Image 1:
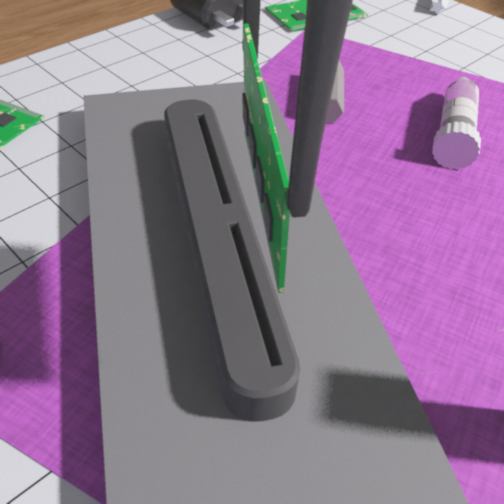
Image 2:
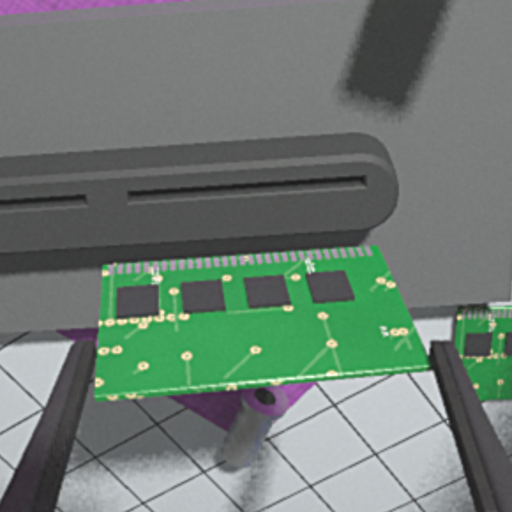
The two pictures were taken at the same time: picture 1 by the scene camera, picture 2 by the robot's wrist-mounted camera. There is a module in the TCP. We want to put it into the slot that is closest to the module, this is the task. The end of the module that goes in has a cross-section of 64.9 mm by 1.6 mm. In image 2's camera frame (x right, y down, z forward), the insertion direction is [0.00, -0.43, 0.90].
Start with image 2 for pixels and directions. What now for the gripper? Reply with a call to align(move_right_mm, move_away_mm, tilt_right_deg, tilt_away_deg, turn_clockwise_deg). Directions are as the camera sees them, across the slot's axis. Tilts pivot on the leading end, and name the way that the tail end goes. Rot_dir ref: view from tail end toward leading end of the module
align(0.3, 1.8, -7, -3, -4)
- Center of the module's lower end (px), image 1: (262, 204)
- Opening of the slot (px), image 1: (252, 286)
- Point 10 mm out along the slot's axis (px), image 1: (253, 266)
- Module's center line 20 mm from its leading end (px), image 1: (262, 157)
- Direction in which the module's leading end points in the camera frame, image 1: [0.00, 0.60, 0.80]
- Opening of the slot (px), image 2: (245, 189)
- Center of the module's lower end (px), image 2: (243, 257)
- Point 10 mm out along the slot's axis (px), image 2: (245, 207)
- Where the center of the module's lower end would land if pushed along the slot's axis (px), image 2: (244, 184)
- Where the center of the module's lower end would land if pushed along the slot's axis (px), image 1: (257, 284)
